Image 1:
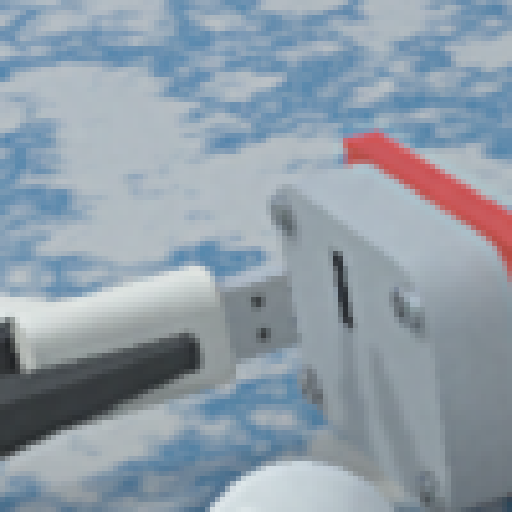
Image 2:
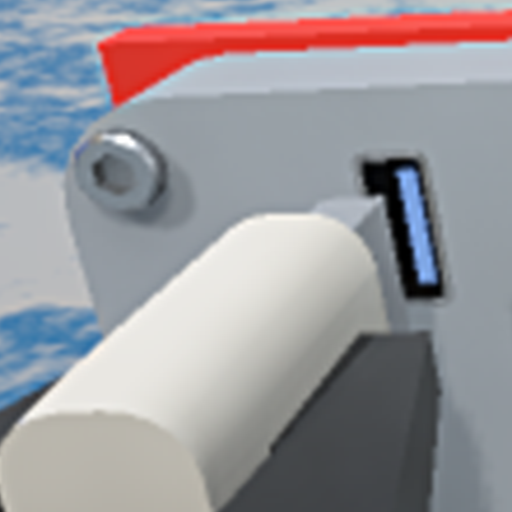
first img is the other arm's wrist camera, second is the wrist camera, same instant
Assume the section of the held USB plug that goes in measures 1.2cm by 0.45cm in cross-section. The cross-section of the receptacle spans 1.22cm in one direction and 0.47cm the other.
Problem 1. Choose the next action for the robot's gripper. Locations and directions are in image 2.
It's lined up and straight, so guide it straight in.
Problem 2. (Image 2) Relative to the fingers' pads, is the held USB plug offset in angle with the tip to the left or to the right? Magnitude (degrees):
0 degrees
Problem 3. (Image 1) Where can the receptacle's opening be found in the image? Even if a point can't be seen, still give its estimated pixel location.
[342, 289]
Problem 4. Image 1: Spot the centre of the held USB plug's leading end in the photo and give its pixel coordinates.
[289, 304]
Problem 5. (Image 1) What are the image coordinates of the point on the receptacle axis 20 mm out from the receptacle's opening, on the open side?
[224, 322]
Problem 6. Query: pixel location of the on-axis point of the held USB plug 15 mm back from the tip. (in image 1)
[199, 329]
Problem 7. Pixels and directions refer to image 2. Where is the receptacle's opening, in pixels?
[403, 230]
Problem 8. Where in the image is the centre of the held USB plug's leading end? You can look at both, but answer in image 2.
[369, 271]
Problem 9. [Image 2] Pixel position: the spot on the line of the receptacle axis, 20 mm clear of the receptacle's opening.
[320, 328]
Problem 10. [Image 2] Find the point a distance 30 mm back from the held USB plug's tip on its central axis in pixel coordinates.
[212, 457]
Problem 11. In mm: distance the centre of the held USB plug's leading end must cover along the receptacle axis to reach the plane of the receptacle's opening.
9 mm
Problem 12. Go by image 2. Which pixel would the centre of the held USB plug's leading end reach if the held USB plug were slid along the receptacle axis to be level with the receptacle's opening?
[404, 230]
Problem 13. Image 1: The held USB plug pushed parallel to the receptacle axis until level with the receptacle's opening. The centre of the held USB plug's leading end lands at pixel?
[342, 289]
